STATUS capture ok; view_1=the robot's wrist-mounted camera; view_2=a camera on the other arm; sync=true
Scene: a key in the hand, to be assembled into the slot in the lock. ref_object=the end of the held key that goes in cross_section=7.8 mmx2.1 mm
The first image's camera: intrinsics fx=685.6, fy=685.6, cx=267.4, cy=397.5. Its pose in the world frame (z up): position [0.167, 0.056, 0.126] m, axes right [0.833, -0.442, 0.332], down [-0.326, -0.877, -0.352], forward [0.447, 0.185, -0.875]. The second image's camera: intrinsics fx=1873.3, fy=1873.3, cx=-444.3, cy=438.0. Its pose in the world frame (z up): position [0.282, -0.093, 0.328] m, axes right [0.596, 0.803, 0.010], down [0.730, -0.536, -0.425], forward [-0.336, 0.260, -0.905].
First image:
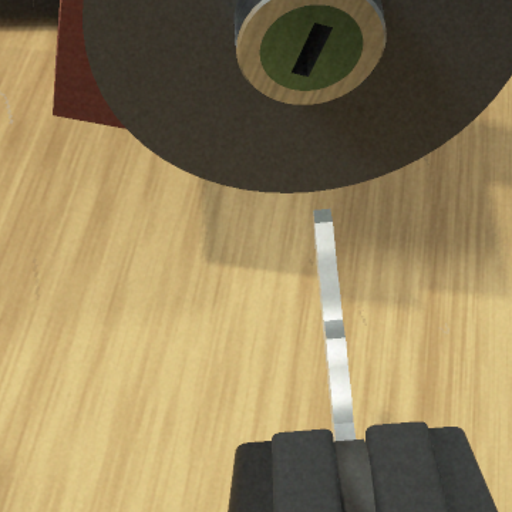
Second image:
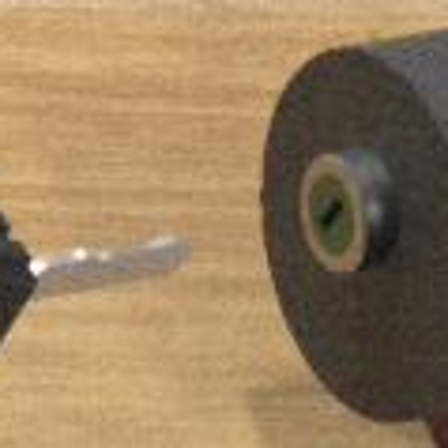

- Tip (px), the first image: (321, 215)
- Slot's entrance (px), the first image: (311, 50)
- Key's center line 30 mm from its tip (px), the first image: (345, 449)
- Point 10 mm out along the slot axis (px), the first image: (318, 109)
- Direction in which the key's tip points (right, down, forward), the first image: [-0.06, -0.94, 0.34]
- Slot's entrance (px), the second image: (331, 214)
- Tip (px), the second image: (187, 248)
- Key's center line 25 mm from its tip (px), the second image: (43, 276)
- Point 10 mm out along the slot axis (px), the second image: (274, 226)
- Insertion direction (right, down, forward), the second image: [0.98, -0.19, 0.10]
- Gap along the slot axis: 24.5 mm
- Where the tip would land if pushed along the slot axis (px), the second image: (326, 221)
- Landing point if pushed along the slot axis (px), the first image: (304, 63)
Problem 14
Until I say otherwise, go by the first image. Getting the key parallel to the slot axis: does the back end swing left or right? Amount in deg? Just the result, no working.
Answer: Right, 1°
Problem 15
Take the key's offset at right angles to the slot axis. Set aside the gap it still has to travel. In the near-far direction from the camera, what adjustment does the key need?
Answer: Move it nearer the camera.
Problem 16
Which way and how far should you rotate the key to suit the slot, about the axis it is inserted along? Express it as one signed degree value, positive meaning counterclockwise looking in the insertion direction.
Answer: -24°
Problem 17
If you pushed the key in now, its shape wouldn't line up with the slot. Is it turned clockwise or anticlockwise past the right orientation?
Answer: It's turned anticlockwise past it.
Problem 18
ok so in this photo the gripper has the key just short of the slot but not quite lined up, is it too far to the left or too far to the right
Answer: too far to the left
